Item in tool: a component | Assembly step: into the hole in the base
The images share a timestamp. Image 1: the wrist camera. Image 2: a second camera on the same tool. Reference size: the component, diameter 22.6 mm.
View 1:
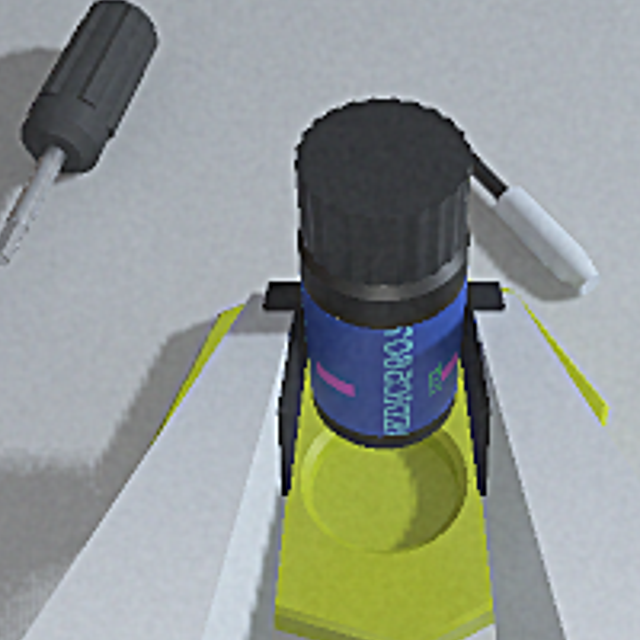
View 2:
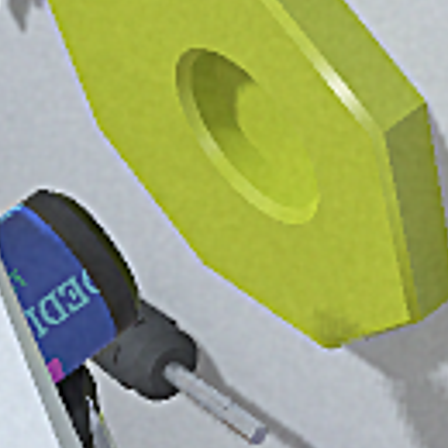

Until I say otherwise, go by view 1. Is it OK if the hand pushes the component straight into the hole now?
Yes. It's lined up and straight, so push it straight in.
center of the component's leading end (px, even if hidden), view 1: [384, 394]
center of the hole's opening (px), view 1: [384, 477]
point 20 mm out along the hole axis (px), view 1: [384, 414]
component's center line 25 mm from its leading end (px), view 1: [383, 290]
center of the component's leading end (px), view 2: [96, 249]
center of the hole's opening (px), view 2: [243, 138]
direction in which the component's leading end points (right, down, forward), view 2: [0.80, -0.58, 0.17]
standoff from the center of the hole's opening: 27.2 mm
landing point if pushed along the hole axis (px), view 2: [248, 138]
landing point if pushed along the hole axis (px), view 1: [384, 483]
